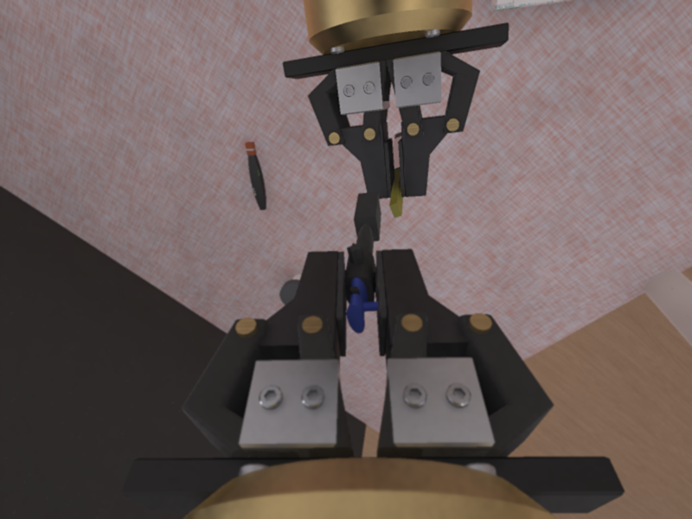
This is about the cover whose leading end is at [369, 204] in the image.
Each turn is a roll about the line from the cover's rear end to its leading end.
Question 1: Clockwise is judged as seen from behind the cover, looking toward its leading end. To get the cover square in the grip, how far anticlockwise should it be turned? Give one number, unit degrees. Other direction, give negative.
-8
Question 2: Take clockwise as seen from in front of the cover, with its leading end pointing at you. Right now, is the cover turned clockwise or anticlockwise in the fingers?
Clockwise
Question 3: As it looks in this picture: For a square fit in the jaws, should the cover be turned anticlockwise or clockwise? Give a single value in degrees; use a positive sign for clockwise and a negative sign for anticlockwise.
8
